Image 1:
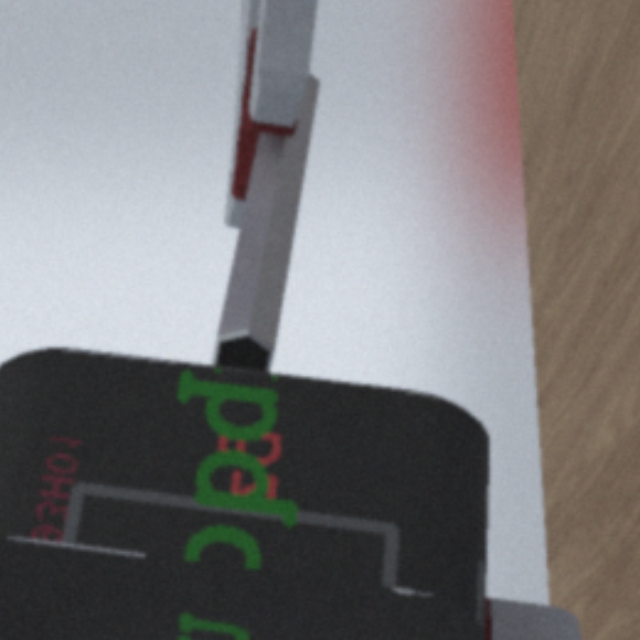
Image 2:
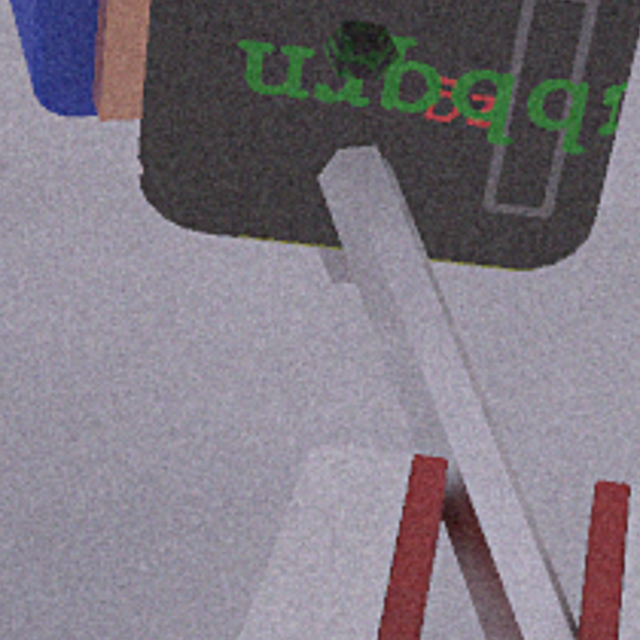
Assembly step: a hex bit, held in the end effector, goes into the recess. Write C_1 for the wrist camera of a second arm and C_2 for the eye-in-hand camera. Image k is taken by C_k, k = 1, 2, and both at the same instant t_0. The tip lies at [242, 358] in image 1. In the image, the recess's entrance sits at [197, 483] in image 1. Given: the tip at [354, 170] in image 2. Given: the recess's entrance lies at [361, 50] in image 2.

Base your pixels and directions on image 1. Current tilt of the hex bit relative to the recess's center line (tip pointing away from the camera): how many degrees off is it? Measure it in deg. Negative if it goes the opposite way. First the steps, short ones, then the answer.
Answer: Tip at [242, 358]
30 mm back along its center line: [279, 166]
If it were straight, that would be at [277, 90]
The difference has a component of 65.4 px further from the camera
At about 7.65 px/mm, that's 65.4 / 7.65 = 8.5 mm
Its back end leans asin(8.5 / 30) = 16° that way, so its tip points nearer to the camera
So: -16
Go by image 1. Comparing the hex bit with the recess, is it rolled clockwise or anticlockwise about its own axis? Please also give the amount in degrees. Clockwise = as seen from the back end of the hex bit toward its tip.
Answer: anticlockwise, 5°
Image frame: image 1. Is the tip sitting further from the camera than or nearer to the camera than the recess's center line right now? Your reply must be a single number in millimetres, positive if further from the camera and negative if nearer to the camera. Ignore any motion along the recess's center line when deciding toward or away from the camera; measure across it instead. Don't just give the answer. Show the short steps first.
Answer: Image 1: tip at [242, 358], recess at [197, 483]
Image 2: tip at [354, 170], recess at [361, 50]
Let g be the gap along the axis, d the offset away from image 1's camera, and s the offset to the right in image 1
s ≈ 2.1 mm
In image 1 it looks 10.3 mm out along the axis: 0.85 g - 0.53 d = 10.3
In image 2 it looks 0.1 mm across the axis (right is positive): 1.0 d - 0.05 s = 0.1
Solving: g = 12.2 mm, d = 0.2 mm
So: +0.2
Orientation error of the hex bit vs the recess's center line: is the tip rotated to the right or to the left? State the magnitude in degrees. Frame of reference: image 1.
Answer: left, 2°
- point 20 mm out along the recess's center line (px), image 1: [226, 278]
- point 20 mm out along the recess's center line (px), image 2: [350, 212]
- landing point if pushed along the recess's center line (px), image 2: [360, 74]
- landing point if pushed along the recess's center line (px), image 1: [225, 488]
